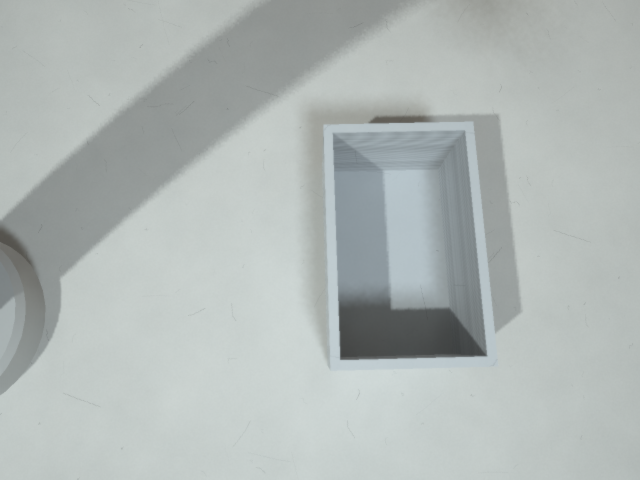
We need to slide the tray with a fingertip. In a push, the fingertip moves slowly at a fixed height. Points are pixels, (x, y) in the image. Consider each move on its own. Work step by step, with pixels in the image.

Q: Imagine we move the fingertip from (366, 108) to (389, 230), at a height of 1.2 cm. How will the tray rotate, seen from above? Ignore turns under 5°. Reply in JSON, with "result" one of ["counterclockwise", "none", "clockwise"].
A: Center of mass: (394, 252)
Looking along the push, its line passes 0.2 cm left of the center of mass.
That leaves almost no lever to turn it.
Answer: {"result": "none"}

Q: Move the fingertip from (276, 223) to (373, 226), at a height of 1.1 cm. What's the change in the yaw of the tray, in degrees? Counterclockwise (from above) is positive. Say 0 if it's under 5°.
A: Center of mass: (394, 252)
Looking along the push, its line passes 1.5 cm left of the center of mass.
Pushing on the left turns it clockwise.
Answer: -19

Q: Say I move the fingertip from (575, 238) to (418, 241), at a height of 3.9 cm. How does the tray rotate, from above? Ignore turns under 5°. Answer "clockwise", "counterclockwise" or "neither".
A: Center of mass: (394, 252)
Looking along the push, its line passes 0.1 cm right of the center of mass.
That leaves almost no lever to turn it.
Answer: neither

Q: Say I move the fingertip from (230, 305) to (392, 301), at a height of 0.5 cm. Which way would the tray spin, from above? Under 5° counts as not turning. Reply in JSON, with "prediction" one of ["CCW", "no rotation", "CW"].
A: Center of mass: (394, 252)
Looking along the push, its line passes 2.2 cm right of the center of mass.
Pushing on the right turns it counterclockwise.
Answer: {"prediction": "CCW"}

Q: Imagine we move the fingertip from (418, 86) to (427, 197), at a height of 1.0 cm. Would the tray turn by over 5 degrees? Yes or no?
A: Center of mass: (394, 252)
Looking along the push, its line passes 2.1 cm left of the center of mass.
Pushing on the left turns it clockwise.
Answer: Yes
